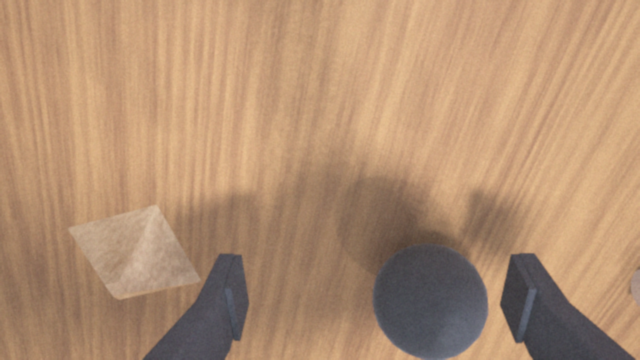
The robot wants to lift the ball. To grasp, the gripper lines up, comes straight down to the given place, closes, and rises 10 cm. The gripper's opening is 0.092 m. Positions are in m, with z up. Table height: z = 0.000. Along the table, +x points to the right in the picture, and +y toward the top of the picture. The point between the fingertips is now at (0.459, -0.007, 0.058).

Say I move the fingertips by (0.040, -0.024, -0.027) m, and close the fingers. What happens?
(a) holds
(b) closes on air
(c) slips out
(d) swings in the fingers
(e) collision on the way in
a

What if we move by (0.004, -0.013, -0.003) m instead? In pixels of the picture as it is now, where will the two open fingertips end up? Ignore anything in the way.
(259, 299) and (504, 300)

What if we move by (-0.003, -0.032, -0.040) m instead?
(260, 272) and (457, 272)

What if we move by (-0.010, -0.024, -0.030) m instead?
(240, 272) and (447, 272)

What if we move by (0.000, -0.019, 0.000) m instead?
(249, 316) and (494, 317)
